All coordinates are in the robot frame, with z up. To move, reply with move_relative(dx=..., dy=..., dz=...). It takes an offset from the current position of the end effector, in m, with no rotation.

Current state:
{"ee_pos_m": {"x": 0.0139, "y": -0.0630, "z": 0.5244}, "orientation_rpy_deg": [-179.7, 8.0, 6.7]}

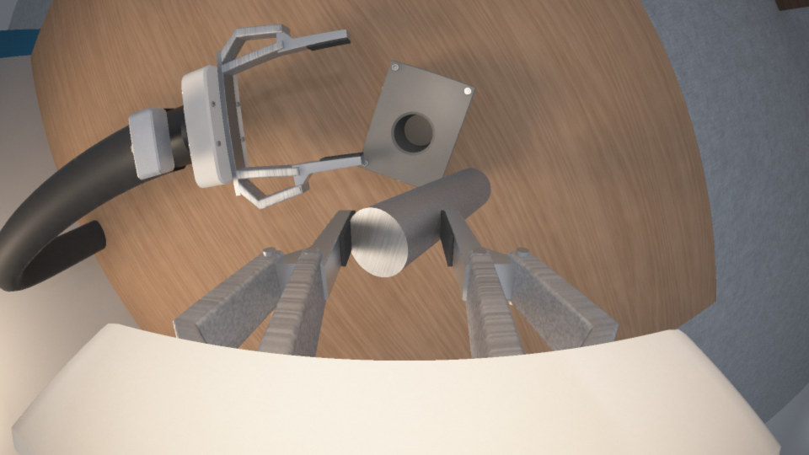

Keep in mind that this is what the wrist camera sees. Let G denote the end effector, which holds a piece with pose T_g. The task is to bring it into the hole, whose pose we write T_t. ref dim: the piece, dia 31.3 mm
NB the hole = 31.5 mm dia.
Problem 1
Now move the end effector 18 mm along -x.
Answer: move_relative(dx=-0.0180, dy=0.0000, dz=0.0000)
